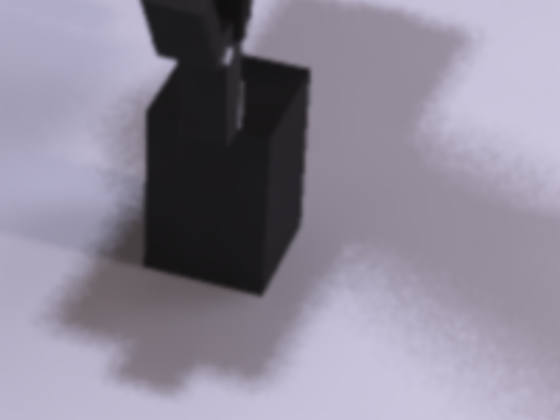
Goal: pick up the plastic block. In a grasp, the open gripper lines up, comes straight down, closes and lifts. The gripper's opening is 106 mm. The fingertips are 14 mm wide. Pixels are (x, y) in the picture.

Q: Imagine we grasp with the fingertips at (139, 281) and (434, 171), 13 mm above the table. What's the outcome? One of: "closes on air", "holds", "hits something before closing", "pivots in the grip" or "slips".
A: slips
